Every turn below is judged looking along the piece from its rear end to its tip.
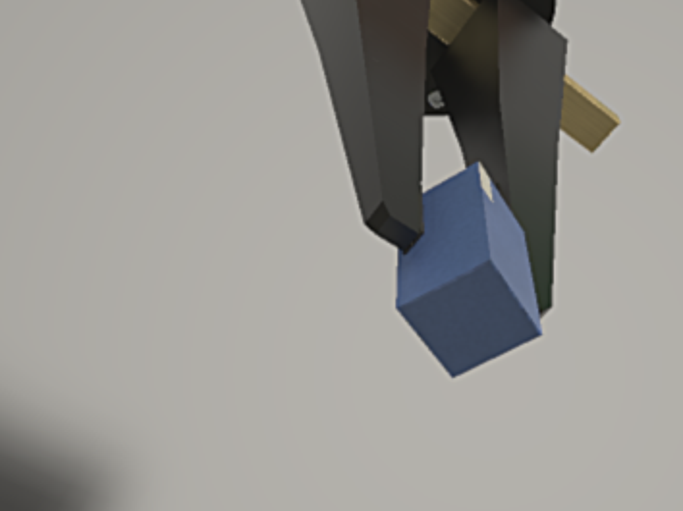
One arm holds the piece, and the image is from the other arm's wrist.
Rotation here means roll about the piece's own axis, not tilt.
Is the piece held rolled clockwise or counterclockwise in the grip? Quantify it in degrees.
Counterclockwise, 22°

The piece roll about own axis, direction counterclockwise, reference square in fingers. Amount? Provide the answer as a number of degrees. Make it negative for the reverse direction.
+22
